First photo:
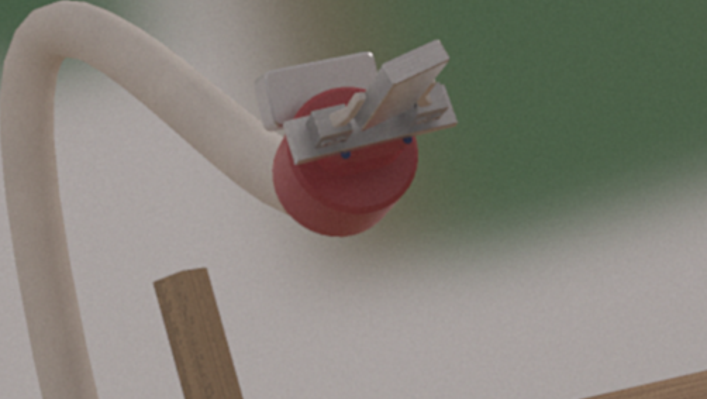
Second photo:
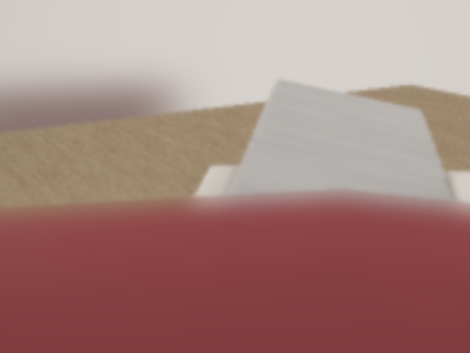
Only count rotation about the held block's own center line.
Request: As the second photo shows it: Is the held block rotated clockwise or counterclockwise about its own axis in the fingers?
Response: Clockwise
